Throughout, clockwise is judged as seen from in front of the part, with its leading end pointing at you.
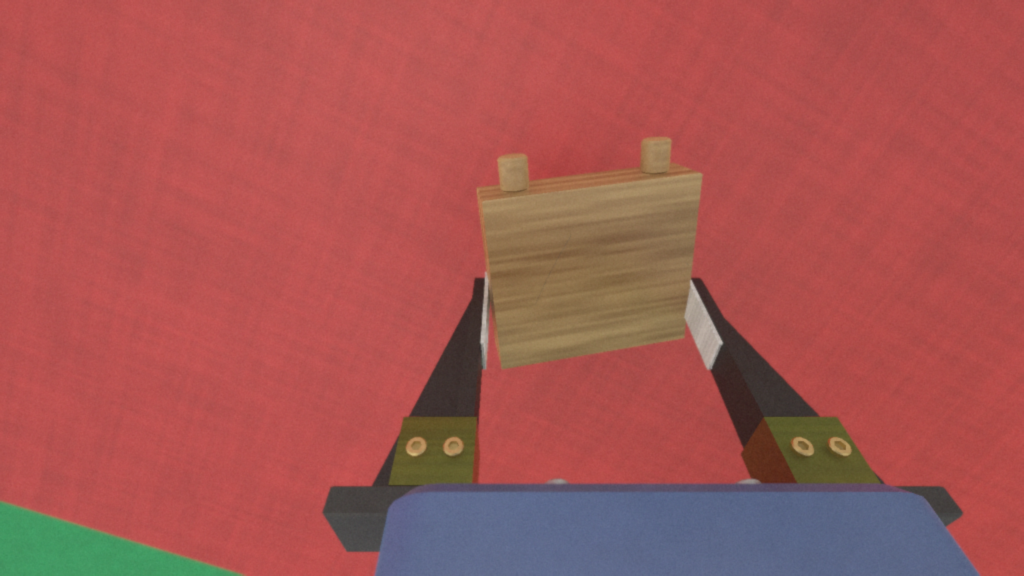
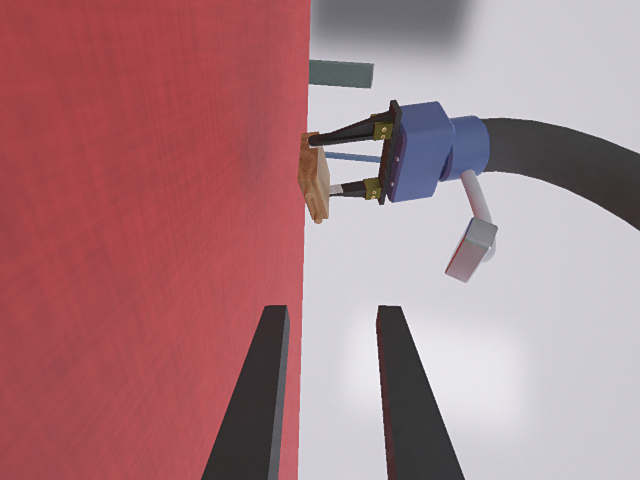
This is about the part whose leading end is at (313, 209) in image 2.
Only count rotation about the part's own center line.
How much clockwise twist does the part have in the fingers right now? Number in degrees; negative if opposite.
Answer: -9
